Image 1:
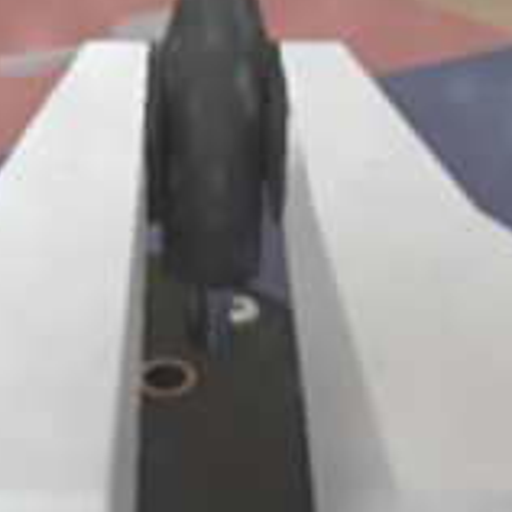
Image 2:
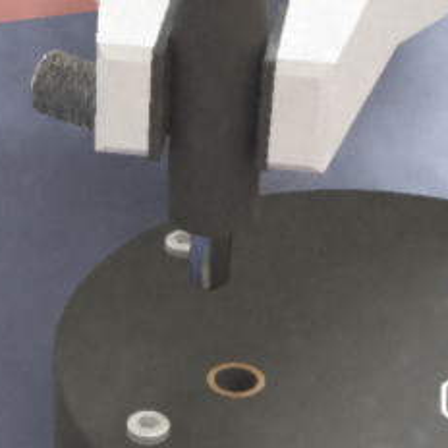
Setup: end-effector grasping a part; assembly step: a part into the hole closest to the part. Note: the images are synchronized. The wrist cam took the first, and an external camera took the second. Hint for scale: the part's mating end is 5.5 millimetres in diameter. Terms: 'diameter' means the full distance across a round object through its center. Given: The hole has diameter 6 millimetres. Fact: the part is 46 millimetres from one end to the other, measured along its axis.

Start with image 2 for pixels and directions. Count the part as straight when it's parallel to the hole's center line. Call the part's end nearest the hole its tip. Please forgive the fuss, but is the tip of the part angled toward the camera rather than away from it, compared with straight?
No

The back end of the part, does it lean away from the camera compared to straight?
No

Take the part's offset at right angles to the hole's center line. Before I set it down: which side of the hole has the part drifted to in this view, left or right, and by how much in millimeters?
Left, 5 millimeters

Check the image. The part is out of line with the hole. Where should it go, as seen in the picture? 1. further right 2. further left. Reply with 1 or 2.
1

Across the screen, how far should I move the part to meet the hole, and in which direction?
5 mm to the right

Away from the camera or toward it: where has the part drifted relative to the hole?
Away from it
